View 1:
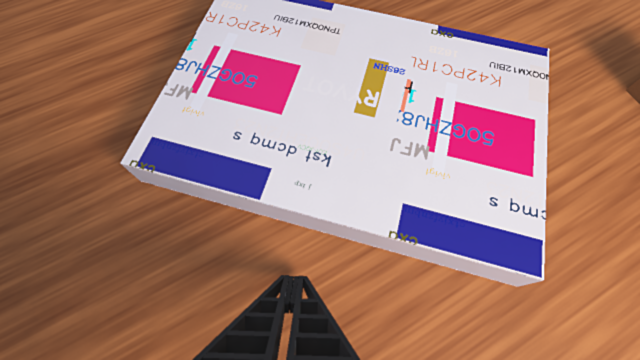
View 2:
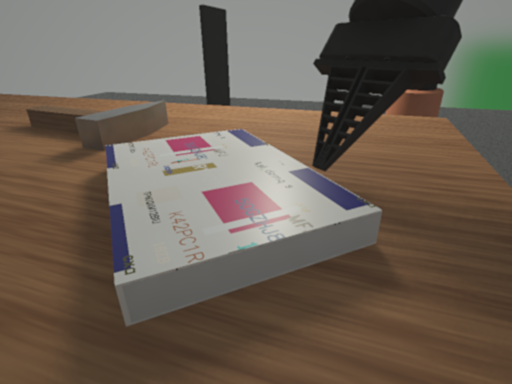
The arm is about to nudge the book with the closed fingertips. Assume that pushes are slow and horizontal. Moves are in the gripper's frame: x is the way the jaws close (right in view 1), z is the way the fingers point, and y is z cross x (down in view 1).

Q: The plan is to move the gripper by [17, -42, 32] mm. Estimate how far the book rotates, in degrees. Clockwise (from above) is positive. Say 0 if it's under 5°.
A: 0

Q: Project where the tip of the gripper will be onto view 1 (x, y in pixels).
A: [334, 170]

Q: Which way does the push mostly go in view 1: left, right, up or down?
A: up

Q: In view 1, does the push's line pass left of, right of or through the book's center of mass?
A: Through it

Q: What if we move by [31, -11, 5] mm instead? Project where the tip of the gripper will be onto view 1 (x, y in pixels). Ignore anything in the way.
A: [366, 252]

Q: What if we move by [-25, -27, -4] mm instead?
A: [231, 221]

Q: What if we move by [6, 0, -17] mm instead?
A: [305, 304]
